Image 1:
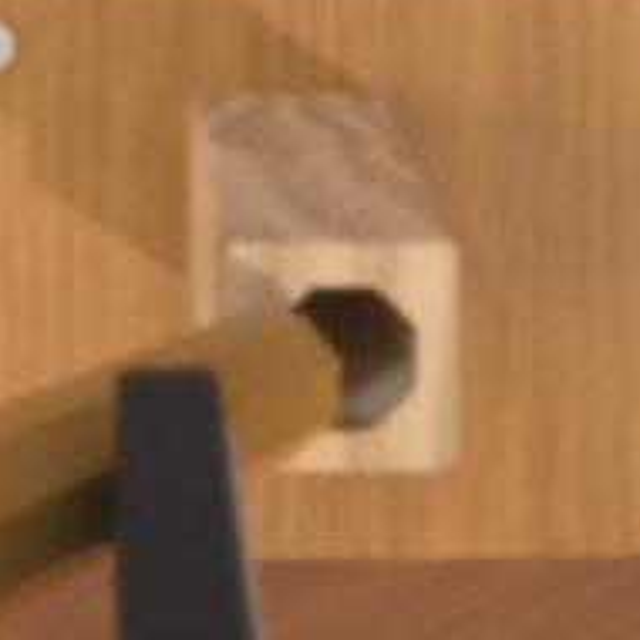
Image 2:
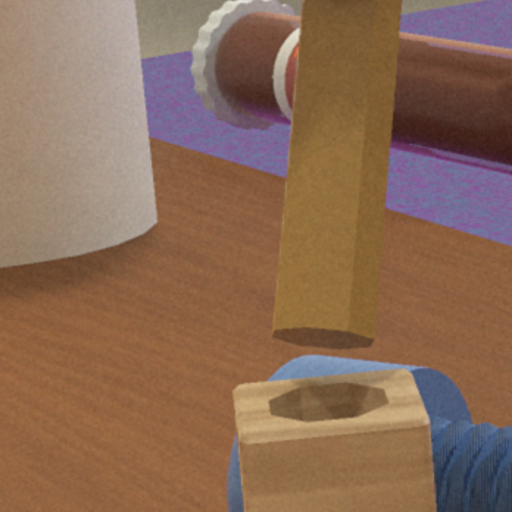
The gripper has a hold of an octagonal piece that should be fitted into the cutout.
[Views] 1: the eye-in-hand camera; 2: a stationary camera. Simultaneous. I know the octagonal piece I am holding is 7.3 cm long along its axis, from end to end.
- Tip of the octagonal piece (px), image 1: (275, 380)
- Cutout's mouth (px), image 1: (342, 359)
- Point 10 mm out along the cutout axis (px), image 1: (361, 417)
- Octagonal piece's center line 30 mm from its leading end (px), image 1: (88, 466)
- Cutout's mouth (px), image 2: (328, 401)
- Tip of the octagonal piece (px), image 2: (322, 338)
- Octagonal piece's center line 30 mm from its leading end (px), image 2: (349, 26)
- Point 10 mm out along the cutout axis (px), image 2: (319, 295)
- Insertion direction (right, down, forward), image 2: [0.08, 0.96, 0.27]
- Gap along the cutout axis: 4 mm
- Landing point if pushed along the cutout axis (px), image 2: (326, 384)
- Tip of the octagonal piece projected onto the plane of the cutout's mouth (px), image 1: (268, 356)
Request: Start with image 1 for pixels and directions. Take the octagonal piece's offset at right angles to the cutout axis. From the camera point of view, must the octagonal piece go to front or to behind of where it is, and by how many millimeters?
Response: To behind, 2 mm
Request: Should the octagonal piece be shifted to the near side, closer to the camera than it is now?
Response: No
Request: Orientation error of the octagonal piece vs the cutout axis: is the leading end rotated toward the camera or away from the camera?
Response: Away
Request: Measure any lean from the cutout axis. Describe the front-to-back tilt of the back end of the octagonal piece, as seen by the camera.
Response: Leaning toward the camera
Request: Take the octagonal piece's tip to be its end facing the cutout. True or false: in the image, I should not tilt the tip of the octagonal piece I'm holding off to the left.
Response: False
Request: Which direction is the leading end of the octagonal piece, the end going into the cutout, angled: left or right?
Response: right
